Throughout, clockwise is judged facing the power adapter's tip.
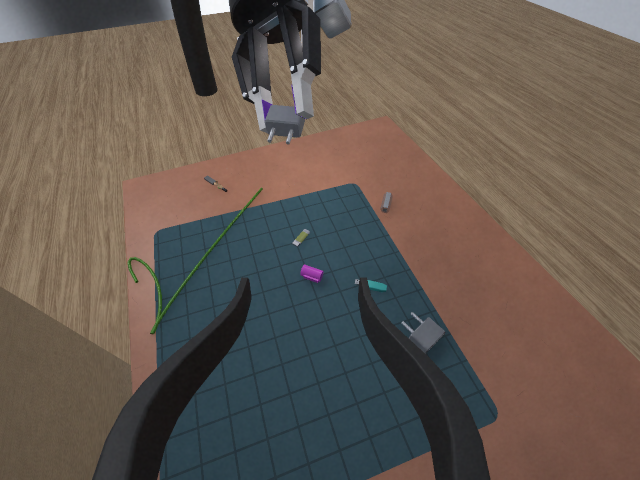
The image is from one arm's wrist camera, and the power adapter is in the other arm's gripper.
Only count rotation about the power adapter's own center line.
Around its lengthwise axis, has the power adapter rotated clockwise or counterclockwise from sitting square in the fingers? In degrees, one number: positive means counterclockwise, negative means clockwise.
-30
